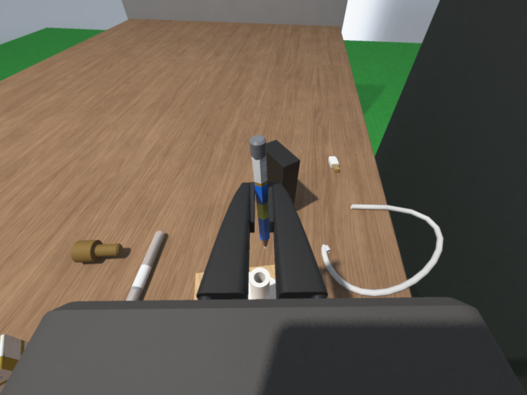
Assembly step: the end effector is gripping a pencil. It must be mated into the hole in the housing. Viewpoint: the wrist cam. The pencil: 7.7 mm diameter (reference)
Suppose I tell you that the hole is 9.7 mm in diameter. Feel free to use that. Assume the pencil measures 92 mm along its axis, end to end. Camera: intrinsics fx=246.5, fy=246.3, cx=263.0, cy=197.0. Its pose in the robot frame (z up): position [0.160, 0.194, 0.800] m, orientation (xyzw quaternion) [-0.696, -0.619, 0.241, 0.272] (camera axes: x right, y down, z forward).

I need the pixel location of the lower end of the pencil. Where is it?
(265, 248)

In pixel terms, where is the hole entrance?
(259, 277)

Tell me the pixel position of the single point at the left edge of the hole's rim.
(253, 277)

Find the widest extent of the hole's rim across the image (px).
12

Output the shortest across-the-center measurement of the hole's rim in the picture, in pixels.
11

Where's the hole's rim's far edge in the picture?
(259, 271)

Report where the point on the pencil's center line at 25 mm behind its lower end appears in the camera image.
(264, 227)

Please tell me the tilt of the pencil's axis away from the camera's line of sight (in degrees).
31.2

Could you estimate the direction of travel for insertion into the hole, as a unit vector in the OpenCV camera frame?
[0.00, 0.68, 0.74]

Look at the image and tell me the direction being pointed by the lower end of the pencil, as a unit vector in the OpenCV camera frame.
[0.04, 0.68, 0.73]

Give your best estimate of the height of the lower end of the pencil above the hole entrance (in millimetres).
42.8

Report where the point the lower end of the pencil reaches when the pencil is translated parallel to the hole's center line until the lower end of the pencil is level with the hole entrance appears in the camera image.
(265, 274)

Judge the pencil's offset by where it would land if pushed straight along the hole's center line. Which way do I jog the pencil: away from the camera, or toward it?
toward

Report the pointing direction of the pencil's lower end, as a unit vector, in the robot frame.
[0.01, 0.04, -1.00]

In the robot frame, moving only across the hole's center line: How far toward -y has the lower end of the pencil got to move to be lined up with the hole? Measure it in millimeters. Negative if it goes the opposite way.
4.8

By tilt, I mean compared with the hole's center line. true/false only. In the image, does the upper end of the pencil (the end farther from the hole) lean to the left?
true

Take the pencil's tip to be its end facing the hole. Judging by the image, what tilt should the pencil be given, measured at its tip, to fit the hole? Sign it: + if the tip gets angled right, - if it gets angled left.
-2.6°

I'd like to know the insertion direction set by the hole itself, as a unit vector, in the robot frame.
[0.00, 0.00, -1.00]
